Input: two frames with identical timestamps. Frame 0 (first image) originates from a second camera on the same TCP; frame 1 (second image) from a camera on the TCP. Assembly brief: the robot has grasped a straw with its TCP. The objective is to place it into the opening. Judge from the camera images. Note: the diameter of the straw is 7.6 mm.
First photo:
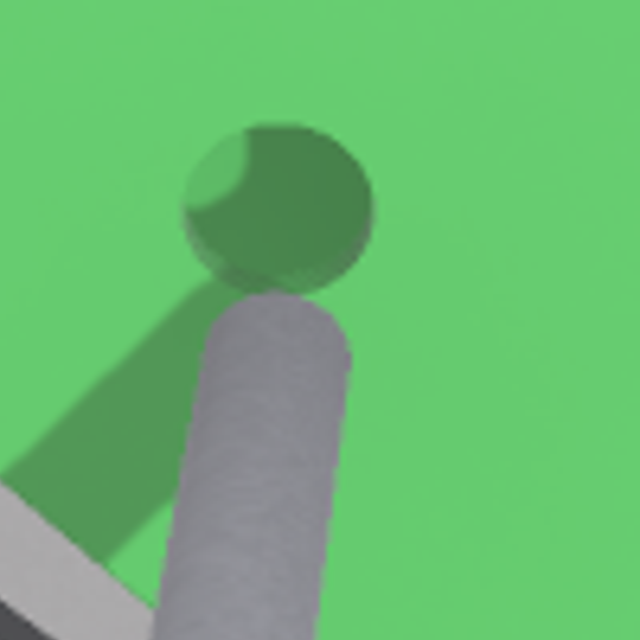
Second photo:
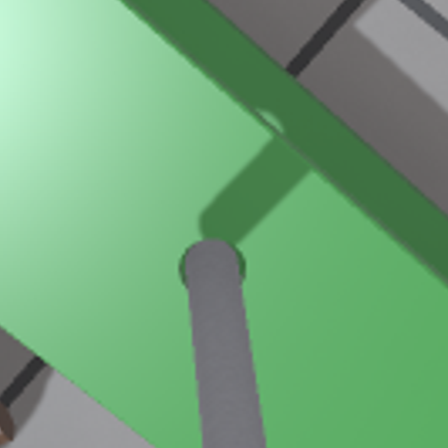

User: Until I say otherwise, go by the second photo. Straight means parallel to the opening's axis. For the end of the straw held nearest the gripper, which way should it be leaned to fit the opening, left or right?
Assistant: left
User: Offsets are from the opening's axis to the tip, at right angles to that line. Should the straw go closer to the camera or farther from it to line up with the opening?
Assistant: Farther
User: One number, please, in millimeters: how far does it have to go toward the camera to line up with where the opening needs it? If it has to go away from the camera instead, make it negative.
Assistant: -4.9 mm
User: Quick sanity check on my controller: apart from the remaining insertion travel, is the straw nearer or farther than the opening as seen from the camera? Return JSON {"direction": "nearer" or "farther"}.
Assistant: {"direction": "nearer"}
